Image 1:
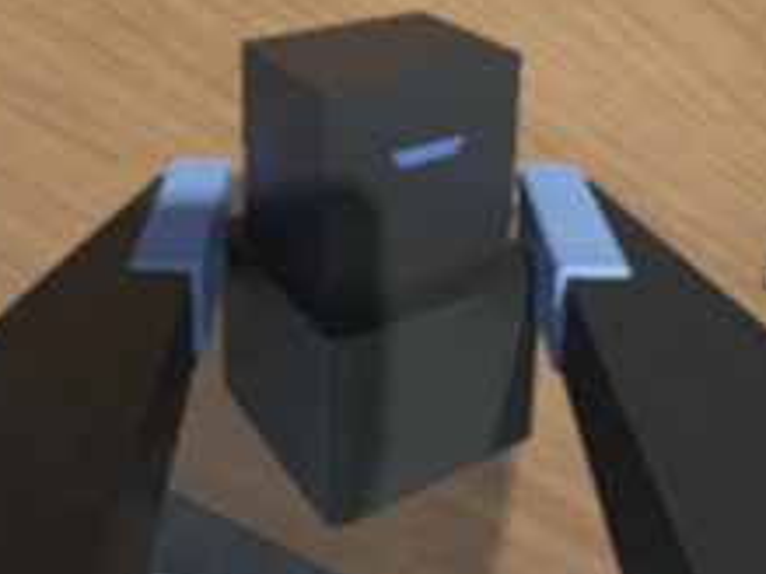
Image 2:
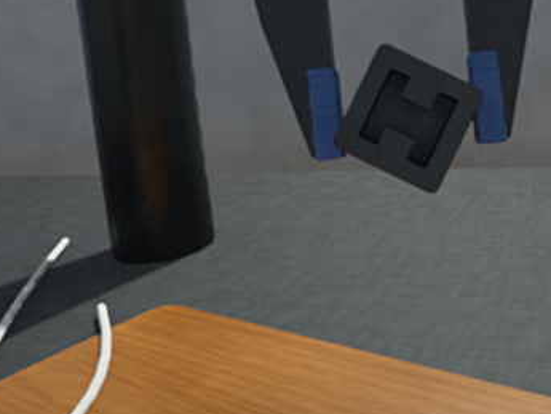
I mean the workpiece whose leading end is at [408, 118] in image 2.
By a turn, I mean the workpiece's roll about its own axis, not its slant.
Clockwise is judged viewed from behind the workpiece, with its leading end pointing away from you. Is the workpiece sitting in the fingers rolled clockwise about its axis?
No

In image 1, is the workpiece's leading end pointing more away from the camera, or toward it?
Away
